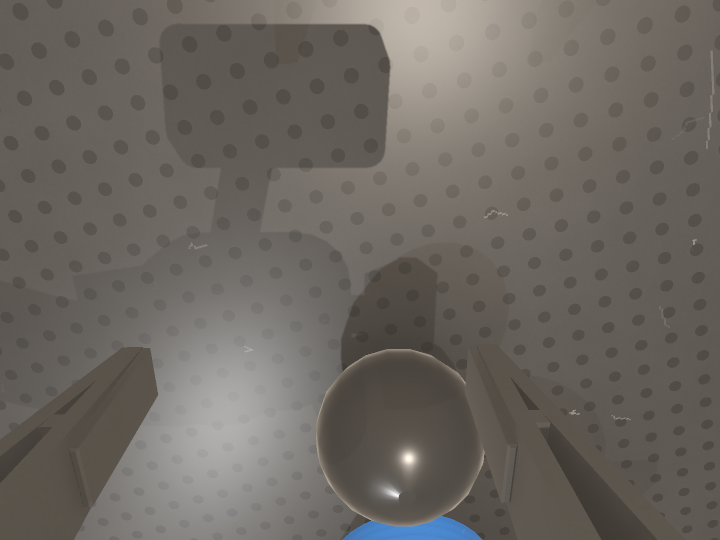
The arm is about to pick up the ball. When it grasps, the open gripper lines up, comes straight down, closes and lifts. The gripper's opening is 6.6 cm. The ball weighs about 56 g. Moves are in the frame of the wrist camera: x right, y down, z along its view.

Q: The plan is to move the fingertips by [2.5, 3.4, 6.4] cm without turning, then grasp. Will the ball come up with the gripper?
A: Yes

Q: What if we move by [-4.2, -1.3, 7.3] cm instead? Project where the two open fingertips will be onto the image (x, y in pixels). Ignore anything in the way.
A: [115, 295] and [304, 293]

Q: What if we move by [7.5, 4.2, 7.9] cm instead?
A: [448, 446] and [631, 444]

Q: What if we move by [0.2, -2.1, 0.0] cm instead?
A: [163, 271] and [474, 269]

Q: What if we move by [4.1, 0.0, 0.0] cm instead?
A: [350, 371] and [661, 368]

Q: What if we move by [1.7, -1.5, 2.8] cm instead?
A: [259, 293] and [508, 291]

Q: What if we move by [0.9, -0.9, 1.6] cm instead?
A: [216, 322] and [489, 320]

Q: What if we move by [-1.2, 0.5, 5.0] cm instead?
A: [180, 356] and [396, 354]

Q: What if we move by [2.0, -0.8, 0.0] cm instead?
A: [250, 332] and [561, 330]
